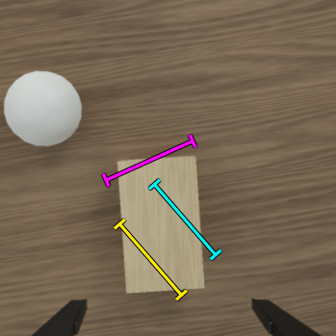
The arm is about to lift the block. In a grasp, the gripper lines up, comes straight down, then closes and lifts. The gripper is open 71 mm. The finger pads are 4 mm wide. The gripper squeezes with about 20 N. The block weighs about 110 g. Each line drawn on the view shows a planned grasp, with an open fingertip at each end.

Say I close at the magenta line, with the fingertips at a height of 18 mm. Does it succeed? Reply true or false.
false
